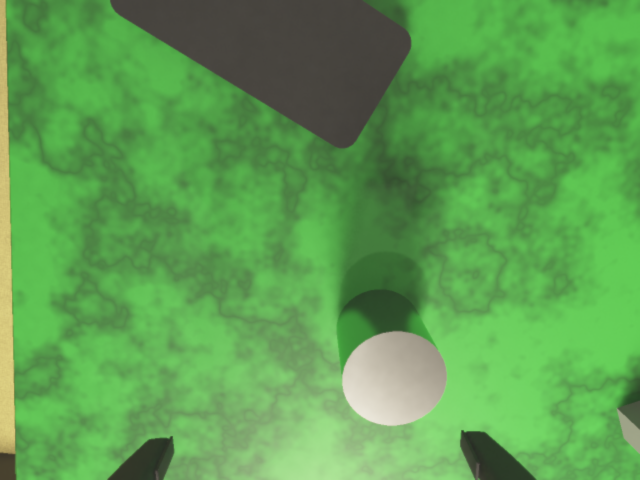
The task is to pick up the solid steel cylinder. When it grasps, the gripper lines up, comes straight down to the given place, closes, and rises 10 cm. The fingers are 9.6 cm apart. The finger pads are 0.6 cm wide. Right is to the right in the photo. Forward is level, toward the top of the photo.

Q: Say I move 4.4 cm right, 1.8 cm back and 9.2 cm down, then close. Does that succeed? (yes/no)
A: yes

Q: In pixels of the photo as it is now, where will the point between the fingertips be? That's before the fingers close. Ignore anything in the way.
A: (396, 354)
